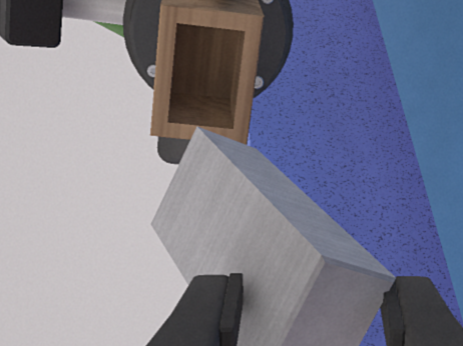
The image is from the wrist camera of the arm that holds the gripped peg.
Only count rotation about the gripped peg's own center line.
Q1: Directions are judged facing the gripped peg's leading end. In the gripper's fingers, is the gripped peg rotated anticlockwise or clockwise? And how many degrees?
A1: anticlockwise, 30 degrees

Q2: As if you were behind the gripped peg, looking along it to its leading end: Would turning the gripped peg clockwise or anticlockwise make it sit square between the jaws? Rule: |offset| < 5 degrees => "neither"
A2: anticlockwise

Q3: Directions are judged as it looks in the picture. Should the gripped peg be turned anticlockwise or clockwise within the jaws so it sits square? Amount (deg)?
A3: anticlockwise, 30 degrees

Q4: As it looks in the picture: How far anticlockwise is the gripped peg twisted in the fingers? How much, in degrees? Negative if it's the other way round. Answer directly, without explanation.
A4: -30
